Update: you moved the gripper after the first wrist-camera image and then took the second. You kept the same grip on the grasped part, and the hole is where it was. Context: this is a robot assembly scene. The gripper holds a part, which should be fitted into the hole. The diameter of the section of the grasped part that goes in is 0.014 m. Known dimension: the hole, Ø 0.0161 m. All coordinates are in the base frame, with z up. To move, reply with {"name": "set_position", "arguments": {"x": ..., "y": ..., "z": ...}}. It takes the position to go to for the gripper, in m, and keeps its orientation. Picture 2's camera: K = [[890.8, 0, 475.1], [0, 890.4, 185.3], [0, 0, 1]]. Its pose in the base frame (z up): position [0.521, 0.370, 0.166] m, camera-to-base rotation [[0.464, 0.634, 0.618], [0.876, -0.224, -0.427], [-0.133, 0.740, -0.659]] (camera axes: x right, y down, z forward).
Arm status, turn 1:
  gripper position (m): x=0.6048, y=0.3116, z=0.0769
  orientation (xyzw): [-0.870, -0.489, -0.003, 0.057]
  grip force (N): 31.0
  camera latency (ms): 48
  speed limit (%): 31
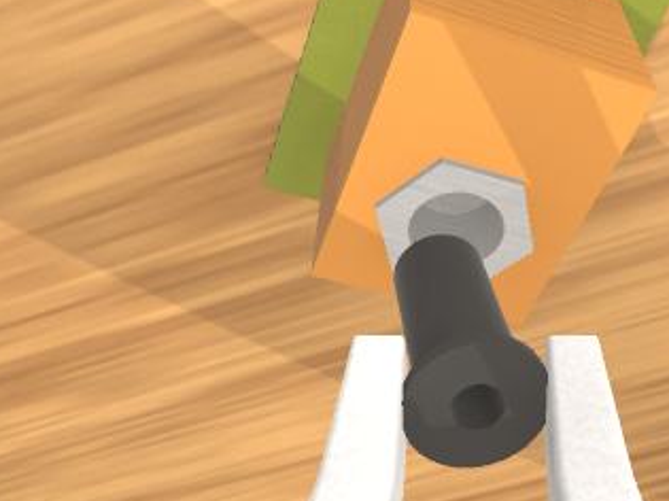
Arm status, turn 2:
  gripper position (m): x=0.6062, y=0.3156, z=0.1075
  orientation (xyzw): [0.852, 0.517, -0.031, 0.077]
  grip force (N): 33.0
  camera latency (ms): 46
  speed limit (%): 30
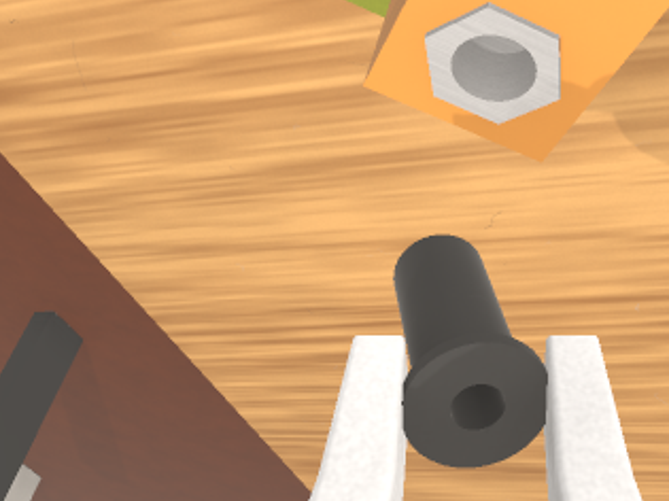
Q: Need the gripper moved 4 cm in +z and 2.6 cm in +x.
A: {"name": "set_position", "arguments": {"x": 0.6322, "y": 0.3156, "z": 0.1475}}
